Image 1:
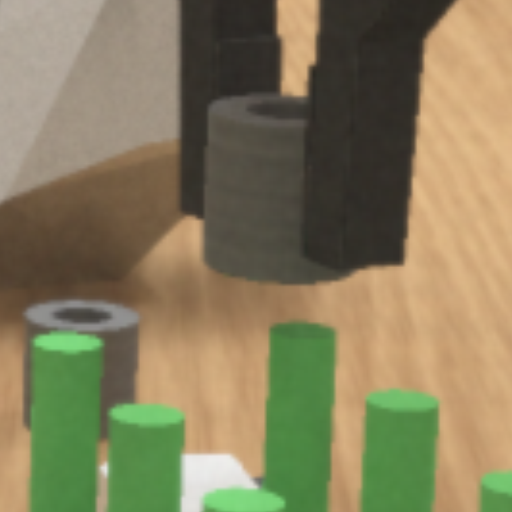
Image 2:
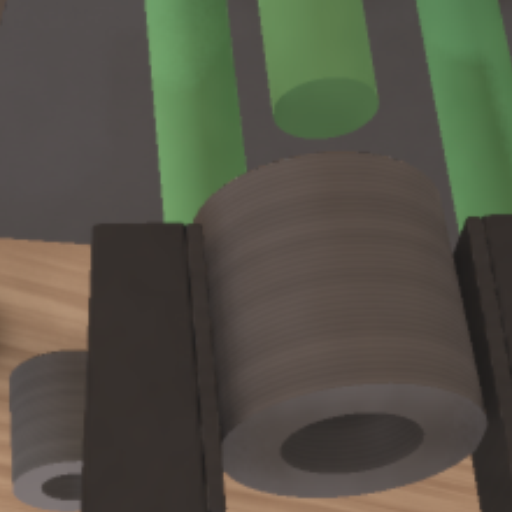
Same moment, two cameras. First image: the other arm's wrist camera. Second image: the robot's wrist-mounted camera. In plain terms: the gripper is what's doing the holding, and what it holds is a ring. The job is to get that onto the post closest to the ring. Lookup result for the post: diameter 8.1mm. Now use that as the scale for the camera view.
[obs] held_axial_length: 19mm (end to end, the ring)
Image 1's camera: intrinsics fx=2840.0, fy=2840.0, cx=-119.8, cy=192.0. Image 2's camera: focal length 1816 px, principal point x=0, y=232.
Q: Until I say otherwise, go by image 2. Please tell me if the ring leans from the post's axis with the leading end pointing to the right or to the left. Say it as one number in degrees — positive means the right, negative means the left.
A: -1.2

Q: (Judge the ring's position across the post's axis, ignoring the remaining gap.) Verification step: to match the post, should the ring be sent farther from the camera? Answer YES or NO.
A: NO

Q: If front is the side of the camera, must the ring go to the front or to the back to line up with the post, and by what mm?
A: To the front, 2.5 mm.

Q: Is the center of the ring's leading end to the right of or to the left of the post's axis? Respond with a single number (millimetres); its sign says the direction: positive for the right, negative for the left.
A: -2.0
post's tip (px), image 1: x=303, y=330
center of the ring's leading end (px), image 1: x=280, y=264
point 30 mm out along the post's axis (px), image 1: x=315, y=86
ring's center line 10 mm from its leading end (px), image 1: x=284, y=183
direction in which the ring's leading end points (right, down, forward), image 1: [-0.02, 0.97, 0.24]
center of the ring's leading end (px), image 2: x=314, y=219
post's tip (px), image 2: x=325, y=108
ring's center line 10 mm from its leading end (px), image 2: x=333, y=334
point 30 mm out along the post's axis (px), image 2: x=378, y=465
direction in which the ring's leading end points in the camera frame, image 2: [-0.05, -0.85, 0.52]
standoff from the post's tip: 8.2 mm
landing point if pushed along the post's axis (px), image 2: x=302, y=130
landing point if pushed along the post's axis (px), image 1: x=277, y=329
